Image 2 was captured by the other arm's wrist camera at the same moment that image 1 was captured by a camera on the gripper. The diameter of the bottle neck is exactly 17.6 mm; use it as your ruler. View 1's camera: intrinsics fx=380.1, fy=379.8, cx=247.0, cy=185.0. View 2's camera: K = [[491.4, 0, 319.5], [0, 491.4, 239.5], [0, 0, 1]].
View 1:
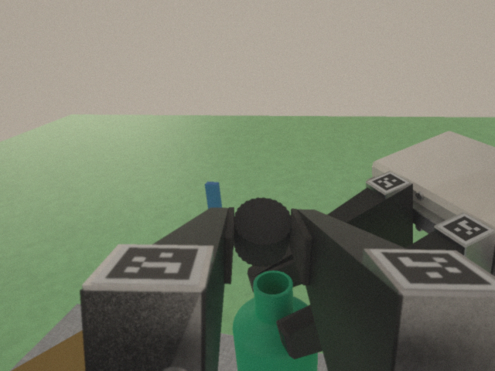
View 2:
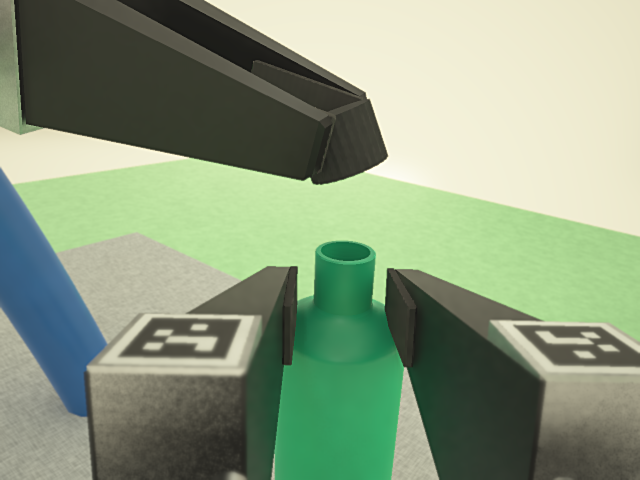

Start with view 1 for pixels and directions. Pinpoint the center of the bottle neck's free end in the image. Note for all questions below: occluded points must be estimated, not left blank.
[272, 283]
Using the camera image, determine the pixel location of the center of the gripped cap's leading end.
[260, 242]
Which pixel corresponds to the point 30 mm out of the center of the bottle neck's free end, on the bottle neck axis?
[269, 226]
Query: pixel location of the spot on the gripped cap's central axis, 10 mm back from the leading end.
[262, 229]
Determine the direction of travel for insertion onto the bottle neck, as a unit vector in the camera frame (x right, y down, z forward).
[0.07, 0.89, 0.45]
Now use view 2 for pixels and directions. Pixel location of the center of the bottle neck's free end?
[345, 251]
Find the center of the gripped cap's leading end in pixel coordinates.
[349, 169]
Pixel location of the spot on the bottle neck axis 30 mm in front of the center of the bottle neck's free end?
[351, 146]
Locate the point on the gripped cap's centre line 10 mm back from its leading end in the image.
[337, 135]
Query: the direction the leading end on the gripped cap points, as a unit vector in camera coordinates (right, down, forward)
[0.35, 0.89, 0.30]
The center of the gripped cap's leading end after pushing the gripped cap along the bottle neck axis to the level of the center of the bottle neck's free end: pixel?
[345, 245]
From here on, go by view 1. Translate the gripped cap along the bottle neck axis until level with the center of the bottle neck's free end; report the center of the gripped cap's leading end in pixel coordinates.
[263, 285]
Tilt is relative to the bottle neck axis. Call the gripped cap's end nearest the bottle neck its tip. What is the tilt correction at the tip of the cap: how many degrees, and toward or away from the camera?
21.8° toward the camera
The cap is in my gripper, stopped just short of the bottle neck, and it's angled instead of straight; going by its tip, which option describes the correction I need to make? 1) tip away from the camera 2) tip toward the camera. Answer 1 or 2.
2
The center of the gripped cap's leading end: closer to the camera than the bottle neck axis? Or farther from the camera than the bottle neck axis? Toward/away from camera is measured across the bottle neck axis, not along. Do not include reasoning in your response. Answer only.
Closer
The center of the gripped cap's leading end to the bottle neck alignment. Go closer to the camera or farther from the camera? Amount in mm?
1.4 mm farther
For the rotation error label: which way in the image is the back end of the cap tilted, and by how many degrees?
Right, 5.3°
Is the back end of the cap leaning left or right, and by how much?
Right, 5.3°
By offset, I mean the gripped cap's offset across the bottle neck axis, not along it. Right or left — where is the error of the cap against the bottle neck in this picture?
Left
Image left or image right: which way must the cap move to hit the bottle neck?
Image right
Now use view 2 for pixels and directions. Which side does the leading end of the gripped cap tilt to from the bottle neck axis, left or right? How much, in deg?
22.4° right
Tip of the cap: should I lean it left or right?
Left.
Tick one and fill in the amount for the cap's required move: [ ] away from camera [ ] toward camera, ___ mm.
Toward camera, 4.3 mm
